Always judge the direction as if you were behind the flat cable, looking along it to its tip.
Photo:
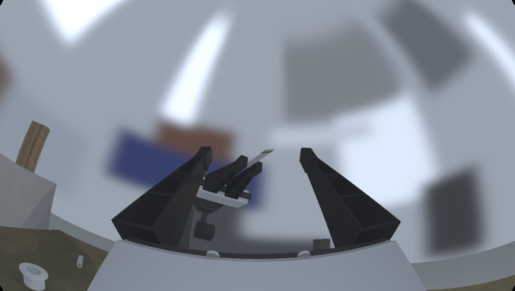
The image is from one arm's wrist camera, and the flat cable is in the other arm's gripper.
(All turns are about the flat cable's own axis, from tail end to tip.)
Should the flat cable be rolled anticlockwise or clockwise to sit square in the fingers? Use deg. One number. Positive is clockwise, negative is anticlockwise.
-25.6

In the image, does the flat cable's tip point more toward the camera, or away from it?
toward
